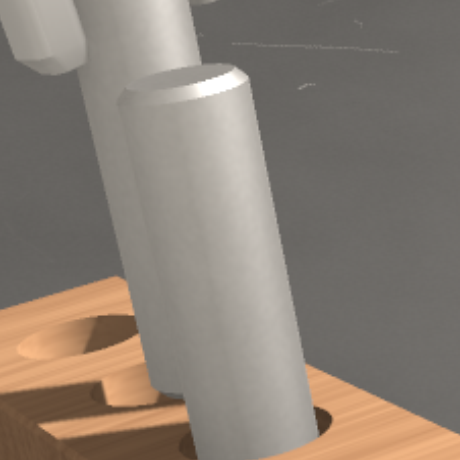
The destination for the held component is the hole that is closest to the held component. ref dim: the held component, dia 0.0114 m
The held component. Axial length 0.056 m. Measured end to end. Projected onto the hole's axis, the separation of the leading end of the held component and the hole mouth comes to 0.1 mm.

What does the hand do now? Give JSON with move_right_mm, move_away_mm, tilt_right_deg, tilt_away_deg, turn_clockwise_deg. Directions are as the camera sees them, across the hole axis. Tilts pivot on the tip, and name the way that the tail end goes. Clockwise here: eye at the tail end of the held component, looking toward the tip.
{"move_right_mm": -4.8, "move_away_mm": 4.6, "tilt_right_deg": 0, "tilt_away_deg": 0, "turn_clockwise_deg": 0}
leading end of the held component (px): (209, 382)
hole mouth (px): (160, 379)
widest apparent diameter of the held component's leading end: 94 px
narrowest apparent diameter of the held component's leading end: 29 px
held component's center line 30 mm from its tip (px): (142, 77)
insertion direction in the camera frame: [0.16, 0.88, 0.45]
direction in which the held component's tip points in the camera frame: [0.16, 0.88, 0.45]
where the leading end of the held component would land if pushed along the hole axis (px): (209, 383)
